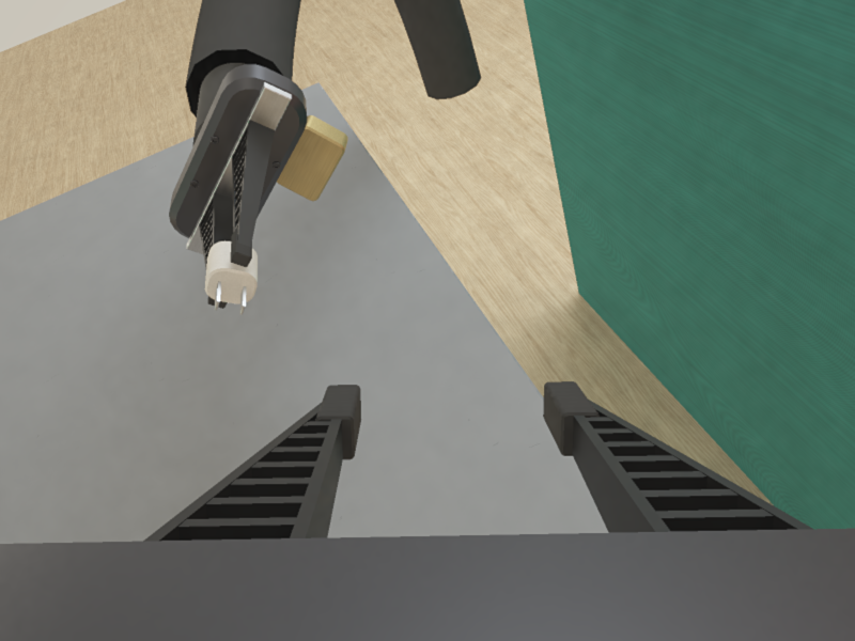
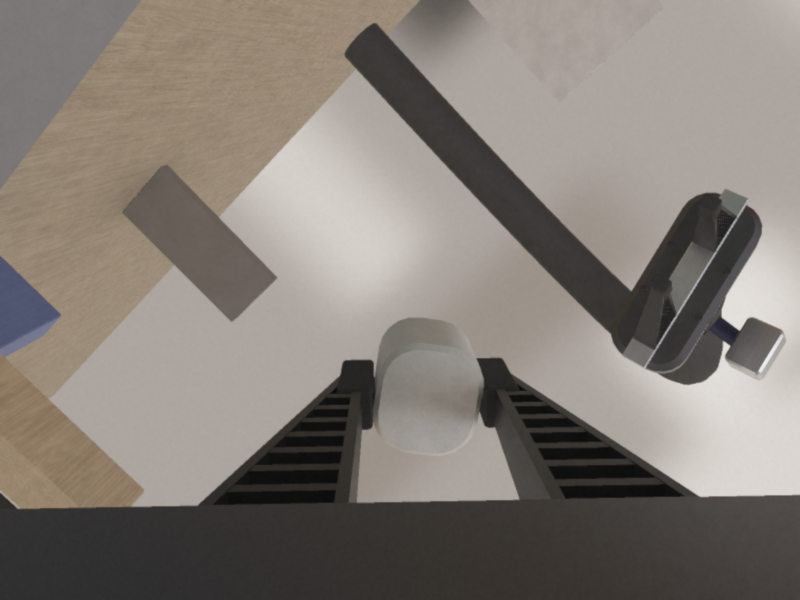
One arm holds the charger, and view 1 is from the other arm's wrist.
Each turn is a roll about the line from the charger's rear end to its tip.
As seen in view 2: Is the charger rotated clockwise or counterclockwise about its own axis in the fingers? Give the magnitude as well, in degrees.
Clockwise, 9°

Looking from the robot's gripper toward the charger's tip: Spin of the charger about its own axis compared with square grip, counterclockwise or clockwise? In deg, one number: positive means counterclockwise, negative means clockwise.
-9

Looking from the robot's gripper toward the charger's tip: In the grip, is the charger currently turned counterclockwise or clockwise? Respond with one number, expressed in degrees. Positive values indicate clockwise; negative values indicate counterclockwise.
9

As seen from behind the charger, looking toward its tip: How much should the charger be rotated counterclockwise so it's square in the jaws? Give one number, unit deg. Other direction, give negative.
9

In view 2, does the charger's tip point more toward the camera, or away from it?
Away
